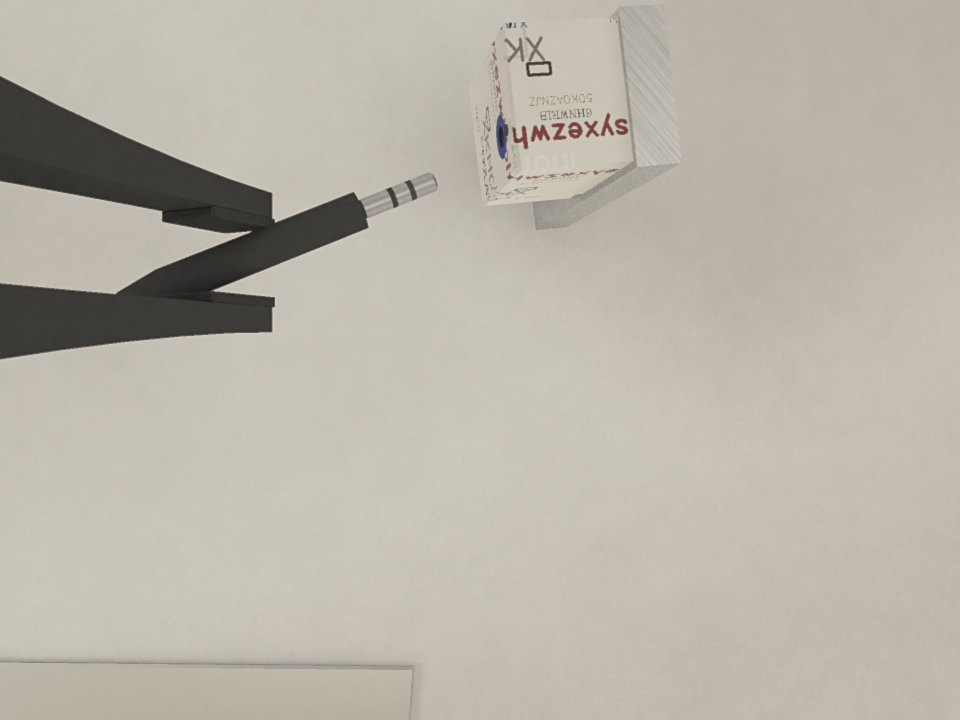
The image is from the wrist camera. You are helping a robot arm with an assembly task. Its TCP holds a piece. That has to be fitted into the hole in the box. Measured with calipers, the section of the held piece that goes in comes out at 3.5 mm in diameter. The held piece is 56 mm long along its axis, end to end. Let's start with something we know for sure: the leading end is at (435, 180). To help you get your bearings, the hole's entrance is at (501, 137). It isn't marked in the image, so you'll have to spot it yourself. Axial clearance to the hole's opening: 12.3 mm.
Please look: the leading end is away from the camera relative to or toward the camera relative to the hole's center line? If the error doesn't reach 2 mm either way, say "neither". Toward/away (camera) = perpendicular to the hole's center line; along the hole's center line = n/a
neither
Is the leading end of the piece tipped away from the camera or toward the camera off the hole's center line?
away
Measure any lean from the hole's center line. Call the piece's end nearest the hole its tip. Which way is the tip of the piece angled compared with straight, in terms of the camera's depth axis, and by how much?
Away from the camera, 4.9°
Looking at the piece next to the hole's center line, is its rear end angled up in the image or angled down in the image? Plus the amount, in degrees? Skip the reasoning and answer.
16.0° down
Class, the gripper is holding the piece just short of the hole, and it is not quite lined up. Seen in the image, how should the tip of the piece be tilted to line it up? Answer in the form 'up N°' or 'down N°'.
down 16.0°
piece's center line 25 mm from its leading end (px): (300, 234)
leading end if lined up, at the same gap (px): (431, 142)
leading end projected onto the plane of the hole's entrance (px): (503, 175)
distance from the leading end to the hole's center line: 6.5 mm
